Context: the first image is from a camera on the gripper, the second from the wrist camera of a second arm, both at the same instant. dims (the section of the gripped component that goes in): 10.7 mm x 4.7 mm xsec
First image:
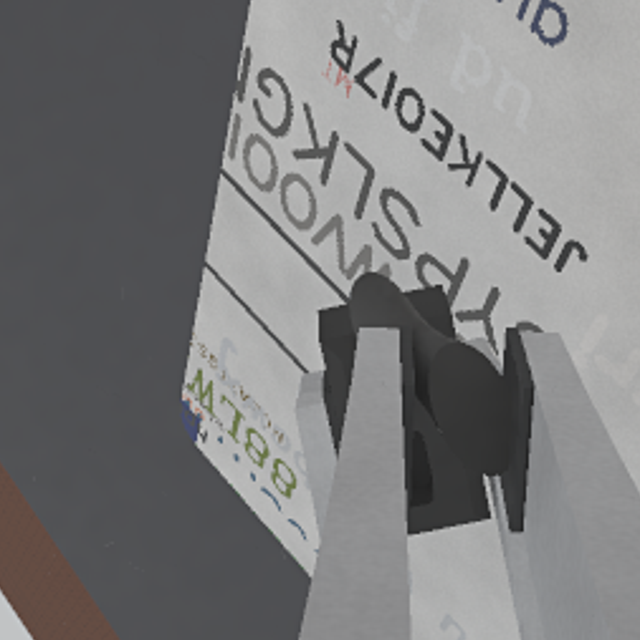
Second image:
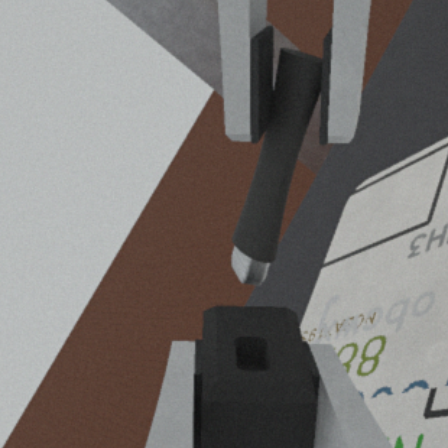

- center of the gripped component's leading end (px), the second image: [245, 275]
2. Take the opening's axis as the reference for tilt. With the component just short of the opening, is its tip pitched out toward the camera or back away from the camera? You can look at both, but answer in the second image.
Out toward the camera
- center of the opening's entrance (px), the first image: [410, 469]
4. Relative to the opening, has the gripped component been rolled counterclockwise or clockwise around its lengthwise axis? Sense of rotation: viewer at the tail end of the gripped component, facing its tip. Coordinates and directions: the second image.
counterclockwise
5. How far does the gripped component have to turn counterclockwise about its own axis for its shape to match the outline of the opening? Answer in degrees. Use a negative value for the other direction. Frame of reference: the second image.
-11.4
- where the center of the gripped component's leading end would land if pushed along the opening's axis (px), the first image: [374, 308]
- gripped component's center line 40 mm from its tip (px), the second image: [303, 62]
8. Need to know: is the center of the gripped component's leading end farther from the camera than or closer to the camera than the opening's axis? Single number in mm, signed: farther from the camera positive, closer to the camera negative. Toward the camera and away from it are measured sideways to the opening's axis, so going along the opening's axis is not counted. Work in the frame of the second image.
24.3
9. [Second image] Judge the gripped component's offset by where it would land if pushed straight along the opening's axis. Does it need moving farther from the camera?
No.
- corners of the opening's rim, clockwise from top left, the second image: [234, 336], [266, 337], [271, 370], [236, 370]
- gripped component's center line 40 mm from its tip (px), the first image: [471, 407]
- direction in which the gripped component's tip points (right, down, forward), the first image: [-0.24, -0.26, 0.93]
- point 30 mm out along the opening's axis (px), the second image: [262, 179]
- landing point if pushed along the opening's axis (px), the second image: [245, 292]
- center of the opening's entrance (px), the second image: [252, 353]
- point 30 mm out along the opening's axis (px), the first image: [429, 578]
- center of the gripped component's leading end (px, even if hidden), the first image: [375, 316]
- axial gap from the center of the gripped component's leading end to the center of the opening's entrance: 3.7 mm
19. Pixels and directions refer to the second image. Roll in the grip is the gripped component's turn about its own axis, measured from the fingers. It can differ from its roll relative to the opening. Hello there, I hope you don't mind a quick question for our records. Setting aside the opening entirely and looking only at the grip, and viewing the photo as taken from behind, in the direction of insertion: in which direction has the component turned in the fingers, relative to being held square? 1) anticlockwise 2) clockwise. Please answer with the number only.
1
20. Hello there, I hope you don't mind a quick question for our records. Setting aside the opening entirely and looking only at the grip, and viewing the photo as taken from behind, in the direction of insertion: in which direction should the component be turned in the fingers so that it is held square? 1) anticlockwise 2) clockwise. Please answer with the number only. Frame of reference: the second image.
2
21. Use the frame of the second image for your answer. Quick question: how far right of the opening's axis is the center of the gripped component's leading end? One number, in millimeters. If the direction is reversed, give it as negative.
-1.9
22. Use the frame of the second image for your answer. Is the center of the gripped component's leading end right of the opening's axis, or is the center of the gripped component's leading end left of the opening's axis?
left
